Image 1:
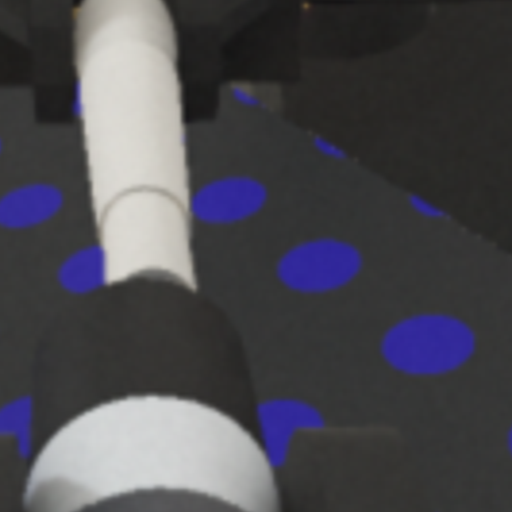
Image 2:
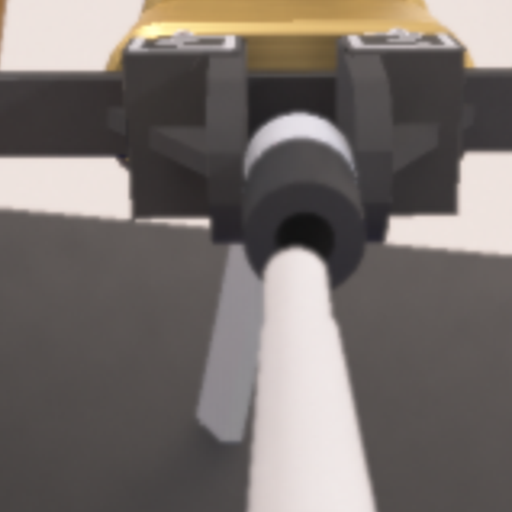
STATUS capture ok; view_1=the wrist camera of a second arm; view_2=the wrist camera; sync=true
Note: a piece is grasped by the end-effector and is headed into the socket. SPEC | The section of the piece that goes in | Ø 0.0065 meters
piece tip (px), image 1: (152, 306)
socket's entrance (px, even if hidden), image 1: (140, 375)
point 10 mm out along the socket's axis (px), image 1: (134, 307)
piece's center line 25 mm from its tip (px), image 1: (139, 180)
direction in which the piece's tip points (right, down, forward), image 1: [0.01, 0.38, -0.92]
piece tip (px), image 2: (295, 276)
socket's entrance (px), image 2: (304, 240)
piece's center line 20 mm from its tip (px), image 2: (301, 367)
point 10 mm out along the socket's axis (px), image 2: (307, 277)
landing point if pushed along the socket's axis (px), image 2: (293, 240)
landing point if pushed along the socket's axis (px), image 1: (160, 373)

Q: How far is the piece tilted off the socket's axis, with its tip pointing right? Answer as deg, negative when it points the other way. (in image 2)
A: 0

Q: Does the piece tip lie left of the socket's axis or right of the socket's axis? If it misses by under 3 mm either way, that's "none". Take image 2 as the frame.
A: none

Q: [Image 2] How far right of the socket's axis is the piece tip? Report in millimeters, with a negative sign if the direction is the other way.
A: -1
